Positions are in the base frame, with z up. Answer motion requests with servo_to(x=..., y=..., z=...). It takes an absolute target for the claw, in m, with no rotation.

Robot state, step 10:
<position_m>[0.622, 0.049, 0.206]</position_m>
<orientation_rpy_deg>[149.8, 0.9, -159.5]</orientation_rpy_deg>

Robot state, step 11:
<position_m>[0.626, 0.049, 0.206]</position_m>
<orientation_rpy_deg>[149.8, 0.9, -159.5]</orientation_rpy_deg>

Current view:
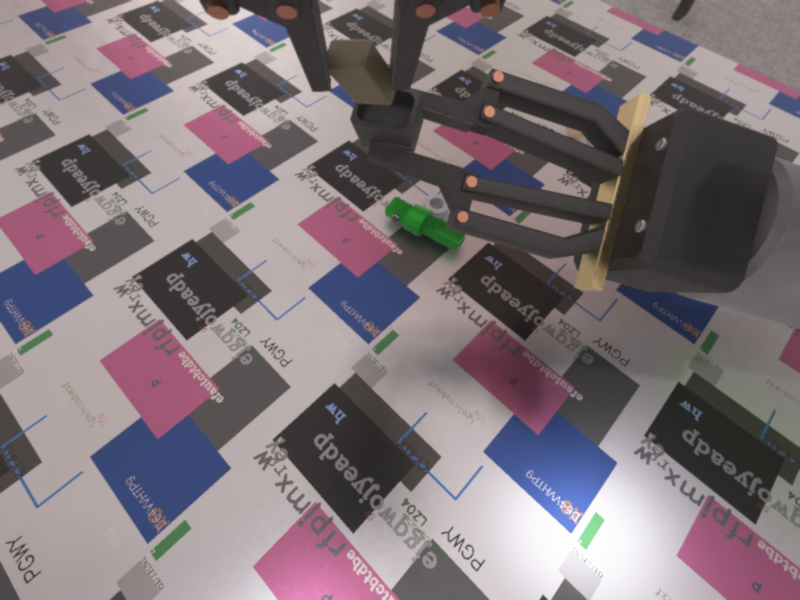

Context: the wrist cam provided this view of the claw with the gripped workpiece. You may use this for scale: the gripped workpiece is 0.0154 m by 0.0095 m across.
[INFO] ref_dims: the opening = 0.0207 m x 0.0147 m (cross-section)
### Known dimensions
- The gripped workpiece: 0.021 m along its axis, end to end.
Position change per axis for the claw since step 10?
[0.004, 0.000, 0.000]
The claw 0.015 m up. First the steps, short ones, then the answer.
Now at [0.626, 0.049, 0.206]
Move by [0.000, 0.000, 0.015]
x: 0.626 + 0.000 = 0.626
y: 0.049 + 0.000 = 0.049
z: 0.206 + 0.015 = 0.221
Answer: servo_to(x=0.626, y=0.049, z=0.221)
